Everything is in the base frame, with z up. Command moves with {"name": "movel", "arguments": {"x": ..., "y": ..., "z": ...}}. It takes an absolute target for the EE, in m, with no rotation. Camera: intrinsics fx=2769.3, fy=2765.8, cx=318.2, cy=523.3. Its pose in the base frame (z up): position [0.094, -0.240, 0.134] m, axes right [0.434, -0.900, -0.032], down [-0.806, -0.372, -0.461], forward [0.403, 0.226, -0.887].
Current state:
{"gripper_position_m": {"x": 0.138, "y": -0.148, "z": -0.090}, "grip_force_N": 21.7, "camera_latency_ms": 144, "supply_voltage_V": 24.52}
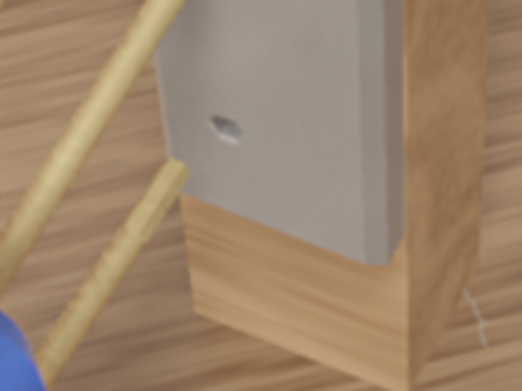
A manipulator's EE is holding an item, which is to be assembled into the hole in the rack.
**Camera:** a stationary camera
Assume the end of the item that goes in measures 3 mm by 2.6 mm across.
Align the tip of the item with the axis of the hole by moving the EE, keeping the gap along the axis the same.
{"name": "movel", "arguments": {"x": 0.138, "y": -0.150, "z": -0.090}}
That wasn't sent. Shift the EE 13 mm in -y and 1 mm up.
{"name": "movel", "arguments": {"x": 0.138, "y": -0.161, "z": -0.089}}
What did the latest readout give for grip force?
21.7 N
